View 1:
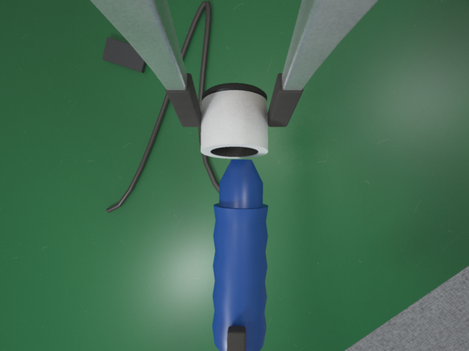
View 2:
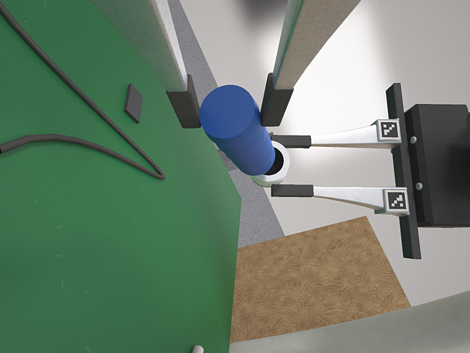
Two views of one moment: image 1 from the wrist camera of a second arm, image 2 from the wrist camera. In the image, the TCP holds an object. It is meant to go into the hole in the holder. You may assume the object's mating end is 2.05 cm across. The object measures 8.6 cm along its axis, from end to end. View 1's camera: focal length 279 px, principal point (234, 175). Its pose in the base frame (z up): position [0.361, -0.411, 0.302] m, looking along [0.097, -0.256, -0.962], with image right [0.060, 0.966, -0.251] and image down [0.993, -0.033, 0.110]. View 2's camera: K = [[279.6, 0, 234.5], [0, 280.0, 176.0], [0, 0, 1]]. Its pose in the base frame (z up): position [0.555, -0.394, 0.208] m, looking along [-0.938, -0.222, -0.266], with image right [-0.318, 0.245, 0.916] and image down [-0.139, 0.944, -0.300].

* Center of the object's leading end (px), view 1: (241, 159)
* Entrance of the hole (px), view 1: (234, 152)
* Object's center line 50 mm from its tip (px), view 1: (240, 265)
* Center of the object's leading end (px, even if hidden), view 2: (260, 164)
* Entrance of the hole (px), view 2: (268, 160)
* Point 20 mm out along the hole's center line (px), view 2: (269, 152)
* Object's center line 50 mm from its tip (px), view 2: (244, 140)
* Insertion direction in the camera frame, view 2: [0.09, 0.21, 0.97]
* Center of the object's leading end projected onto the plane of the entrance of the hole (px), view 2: (260, 165)
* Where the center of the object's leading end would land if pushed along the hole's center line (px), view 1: (241, 154)
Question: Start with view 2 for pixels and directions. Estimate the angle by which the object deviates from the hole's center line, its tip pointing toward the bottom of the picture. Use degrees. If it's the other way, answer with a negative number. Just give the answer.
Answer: +1
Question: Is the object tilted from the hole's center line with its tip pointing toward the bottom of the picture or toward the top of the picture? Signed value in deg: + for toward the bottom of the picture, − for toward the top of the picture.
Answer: +1
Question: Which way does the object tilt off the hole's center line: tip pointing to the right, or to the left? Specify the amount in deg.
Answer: Right, 9°
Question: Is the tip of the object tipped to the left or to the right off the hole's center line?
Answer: Right
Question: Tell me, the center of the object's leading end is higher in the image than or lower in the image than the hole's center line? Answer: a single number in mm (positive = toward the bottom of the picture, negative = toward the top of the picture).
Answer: +3.2
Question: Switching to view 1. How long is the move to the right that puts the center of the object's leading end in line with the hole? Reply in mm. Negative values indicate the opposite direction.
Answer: -3.2
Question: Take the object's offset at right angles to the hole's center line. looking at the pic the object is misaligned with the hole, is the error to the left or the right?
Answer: to the right
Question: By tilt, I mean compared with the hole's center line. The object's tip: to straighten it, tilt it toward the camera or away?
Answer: Away, by 9°.
